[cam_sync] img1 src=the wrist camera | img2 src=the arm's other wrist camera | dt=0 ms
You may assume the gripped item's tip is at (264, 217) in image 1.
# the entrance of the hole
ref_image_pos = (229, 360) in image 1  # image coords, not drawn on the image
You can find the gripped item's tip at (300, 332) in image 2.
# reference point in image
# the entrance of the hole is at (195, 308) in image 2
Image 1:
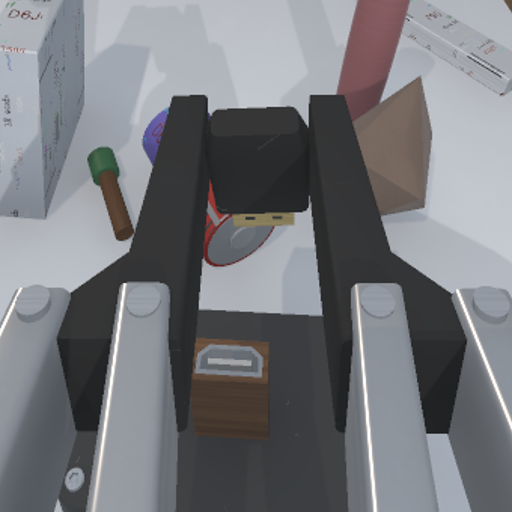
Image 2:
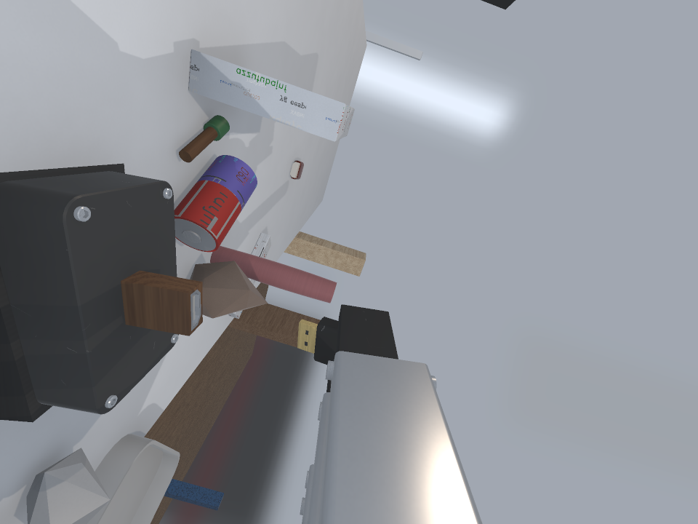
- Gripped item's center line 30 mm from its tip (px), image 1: (257, 148)
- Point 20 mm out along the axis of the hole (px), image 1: (226, 311)
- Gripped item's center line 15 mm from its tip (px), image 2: (331, 342)
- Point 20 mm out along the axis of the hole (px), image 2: (244, 317)
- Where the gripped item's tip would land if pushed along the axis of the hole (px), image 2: (207, 315)
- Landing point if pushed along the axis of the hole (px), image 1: (266, 327)
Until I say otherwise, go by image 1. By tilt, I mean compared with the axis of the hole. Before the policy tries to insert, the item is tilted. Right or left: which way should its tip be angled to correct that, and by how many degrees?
Left, 3 degrees
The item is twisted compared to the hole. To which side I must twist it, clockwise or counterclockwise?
Clockwise
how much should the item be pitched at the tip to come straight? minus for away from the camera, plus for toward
+14°
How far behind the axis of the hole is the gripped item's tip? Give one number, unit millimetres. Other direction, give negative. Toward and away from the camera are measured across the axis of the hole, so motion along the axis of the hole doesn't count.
+8.0
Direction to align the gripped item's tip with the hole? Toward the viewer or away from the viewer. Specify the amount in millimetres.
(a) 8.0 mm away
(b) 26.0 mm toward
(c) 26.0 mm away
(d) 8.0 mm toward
d
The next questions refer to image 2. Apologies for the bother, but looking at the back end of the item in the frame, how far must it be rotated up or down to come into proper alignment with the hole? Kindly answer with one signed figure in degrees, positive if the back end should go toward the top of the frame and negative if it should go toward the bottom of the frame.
+7°
